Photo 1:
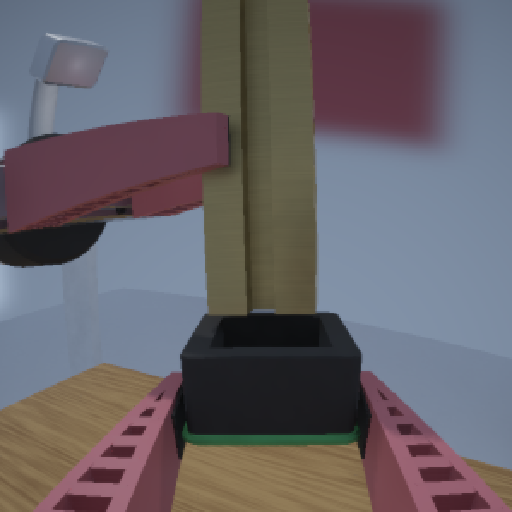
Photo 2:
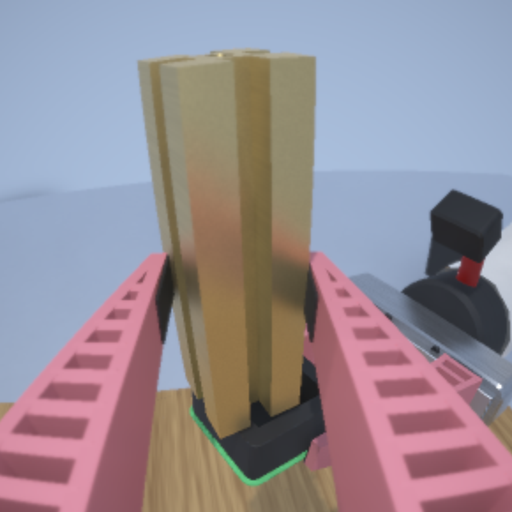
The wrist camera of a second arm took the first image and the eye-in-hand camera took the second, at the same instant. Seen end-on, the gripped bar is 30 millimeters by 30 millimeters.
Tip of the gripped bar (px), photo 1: (268, 307)
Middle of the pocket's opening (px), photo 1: (271, 329)
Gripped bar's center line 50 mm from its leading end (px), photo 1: (264, 148)
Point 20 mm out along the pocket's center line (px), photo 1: (270, 259)
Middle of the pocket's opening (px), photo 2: (267, 383)
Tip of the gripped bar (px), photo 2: (240, 391)
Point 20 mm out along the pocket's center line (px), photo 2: (271, 342)
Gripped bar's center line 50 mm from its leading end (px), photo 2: (232, 275)
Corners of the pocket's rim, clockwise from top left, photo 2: (210, 374), (275, 346), (325, 391), (258, 427)
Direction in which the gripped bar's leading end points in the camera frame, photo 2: [0.03, 0.79, 0.61]
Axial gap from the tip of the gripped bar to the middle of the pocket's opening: 3.5 mm
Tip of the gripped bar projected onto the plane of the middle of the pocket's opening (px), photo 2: (240, 398)
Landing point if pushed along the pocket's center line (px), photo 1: (268, 318)
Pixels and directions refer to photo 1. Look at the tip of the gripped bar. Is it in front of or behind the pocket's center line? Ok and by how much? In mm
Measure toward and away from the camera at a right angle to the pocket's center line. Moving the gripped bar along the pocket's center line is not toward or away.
Behind, 12.9 mm
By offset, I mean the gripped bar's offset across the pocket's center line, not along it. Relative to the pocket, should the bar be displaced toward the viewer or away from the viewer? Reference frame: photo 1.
Toward the viewer
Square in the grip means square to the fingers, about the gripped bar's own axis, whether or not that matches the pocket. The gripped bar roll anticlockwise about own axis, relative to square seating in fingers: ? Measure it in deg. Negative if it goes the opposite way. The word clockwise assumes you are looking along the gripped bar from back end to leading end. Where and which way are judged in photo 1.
+26
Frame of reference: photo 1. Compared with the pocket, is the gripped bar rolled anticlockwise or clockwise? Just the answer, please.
Clockwise
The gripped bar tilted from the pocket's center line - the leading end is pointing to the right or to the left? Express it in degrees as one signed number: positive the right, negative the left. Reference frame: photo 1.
+1
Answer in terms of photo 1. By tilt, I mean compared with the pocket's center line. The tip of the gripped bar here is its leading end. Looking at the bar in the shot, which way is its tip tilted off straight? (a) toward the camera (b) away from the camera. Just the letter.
a
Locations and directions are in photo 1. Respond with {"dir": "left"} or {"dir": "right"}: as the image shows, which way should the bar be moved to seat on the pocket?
{"dir": "right"}
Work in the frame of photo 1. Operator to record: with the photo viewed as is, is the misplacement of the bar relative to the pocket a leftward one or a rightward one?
Leftward
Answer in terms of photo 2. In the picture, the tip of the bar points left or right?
right
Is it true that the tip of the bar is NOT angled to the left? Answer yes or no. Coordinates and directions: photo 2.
yes
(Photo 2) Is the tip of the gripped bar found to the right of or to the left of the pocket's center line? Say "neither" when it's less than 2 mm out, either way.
Left
